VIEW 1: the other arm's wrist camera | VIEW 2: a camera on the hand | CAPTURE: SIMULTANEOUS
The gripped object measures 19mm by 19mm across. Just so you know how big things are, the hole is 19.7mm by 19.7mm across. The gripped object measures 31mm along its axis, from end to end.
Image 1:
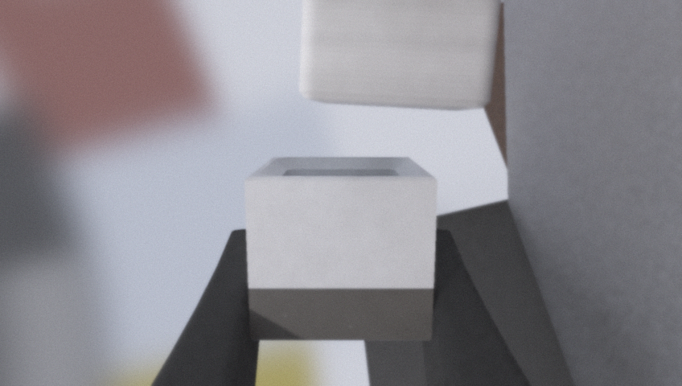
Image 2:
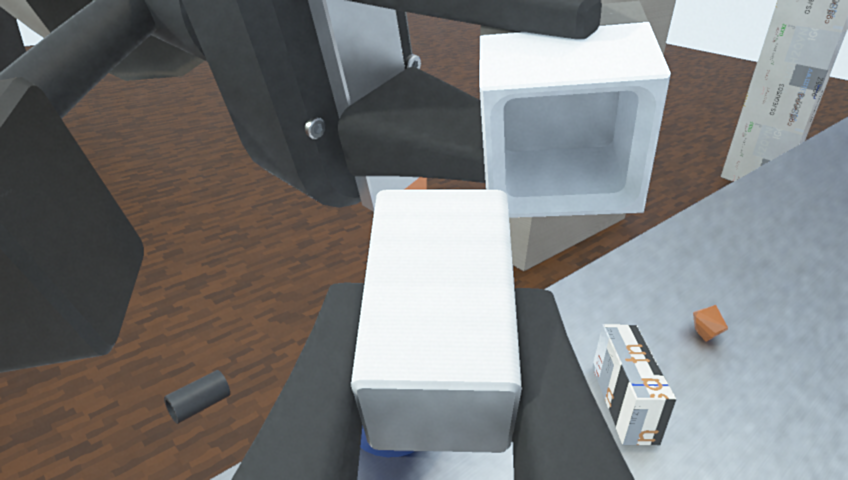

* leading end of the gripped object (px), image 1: (391, 105)
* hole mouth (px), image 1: (340, 165)
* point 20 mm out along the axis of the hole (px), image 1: (340, 36)
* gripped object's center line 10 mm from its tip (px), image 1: (397, 16)
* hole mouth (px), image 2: (568, 156)
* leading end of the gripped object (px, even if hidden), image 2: (442, 230)
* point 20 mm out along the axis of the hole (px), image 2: (583, 249)
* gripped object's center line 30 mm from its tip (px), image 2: (437, 412)
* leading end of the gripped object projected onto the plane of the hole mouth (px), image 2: (445, 190)
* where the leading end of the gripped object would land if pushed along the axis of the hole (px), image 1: (389, 186)
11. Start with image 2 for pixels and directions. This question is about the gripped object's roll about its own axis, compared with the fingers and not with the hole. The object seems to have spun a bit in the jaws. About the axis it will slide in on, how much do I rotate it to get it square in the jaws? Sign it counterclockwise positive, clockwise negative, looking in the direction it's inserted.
-2.1°
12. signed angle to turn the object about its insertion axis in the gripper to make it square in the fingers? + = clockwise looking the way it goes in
+2.1°
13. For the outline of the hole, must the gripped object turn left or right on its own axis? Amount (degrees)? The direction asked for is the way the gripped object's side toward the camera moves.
left, 4.9°
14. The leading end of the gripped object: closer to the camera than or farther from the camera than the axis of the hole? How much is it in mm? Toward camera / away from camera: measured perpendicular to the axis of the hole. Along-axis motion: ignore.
farther, 5.8 mm
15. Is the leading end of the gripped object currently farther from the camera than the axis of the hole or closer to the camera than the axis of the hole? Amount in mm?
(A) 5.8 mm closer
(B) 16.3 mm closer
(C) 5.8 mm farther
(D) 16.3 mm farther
C
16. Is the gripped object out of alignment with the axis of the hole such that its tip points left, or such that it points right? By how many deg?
left, 1.3°
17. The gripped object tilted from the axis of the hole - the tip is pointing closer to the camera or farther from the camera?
closer
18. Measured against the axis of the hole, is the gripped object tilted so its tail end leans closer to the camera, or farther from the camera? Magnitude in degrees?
farther, 3.3°
